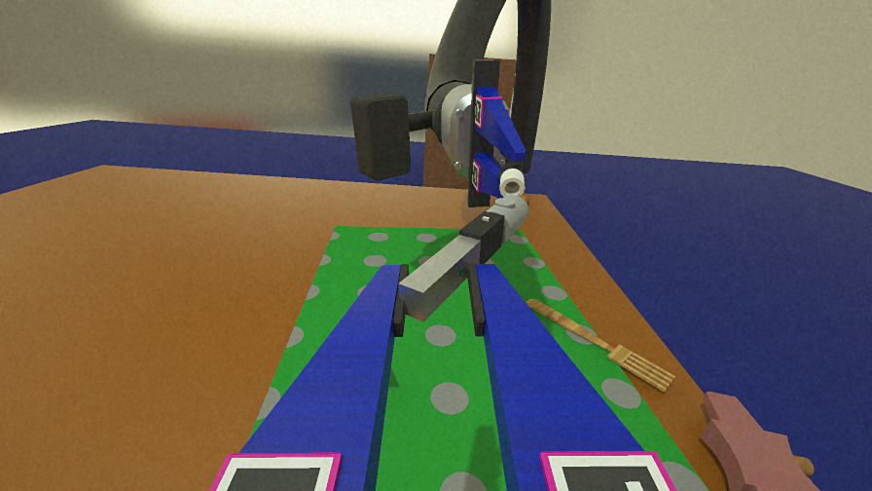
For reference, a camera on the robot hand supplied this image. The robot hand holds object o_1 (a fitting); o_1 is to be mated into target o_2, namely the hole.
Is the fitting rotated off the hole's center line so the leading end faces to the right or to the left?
Right

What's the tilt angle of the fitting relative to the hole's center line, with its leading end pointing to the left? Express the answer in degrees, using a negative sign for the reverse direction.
-21

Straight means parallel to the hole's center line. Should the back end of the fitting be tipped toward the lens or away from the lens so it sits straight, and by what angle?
Away from the lens, 5°

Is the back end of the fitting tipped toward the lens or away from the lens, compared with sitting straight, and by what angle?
Toward the lens, 5°

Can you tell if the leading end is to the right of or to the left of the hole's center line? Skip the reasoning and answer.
Right

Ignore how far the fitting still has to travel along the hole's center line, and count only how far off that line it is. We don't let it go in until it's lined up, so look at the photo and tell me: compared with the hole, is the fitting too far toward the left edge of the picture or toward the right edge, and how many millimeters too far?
Toward the right edge, 4.1 mm

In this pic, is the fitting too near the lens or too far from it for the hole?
Too far

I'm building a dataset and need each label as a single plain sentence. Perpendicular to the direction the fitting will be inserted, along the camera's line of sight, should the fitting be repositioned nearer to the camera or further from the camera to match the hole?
It should be repositioned nearer to the camera.

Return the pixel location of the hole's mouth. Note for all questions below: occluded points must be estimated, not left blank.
(512, 188)

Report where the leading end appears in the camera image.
(522, 201)

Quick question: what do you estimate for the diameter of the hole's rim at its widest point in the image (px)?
15 px

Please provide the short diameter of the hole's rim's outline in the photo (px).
13 px

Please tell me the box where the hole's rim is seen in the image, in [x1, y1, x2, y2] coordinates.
[505, 182, 519, 195]

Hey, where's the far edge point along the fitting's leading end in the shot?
(522, 208)

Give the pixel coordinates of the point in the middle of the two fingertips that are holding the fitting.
(438, 270)

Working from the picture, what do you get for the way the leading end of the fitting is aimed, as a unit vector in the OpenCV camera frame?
[0.53, -0.41, 0.74]

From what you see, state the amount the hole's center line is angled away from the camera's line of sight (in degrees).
21 degrees

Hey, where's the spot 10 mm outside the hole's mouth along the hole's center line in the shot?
(512, 197)

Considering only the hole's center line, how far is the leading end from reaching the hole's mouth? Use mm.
10.8 mm

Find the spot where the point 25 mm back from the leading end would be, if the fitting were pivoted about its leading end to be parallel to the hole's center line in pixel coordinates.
(524, 229)

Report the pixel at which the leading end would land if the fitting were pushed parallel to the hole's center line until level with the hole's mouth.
(521, 192)
